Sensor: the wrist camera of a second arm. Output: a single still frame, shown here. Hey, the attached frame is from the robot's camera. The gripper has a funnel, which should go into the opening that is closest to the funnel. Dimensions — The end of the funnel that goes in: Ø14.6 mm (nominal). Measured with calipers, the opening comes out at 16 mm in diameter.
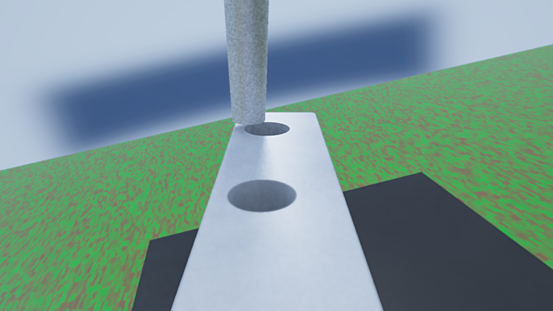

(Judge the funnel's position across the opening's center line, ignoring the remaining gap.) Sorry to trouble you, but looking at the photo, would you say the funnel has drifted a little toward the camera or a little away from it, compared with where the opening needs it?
away
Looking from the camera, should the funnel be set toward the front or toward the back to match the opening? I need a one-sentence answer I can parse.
It should be set toward the front.
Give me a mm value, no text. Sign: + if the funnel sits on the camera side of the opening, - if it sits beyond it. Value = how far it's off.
-3.5
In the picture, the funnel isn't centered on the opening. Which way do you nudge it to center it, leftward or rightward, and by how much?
Rightward, 6.4 mm
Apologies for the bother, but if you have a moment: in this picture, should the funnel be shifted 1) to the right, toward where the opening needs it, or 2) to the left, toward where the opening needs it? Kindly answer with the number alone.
1
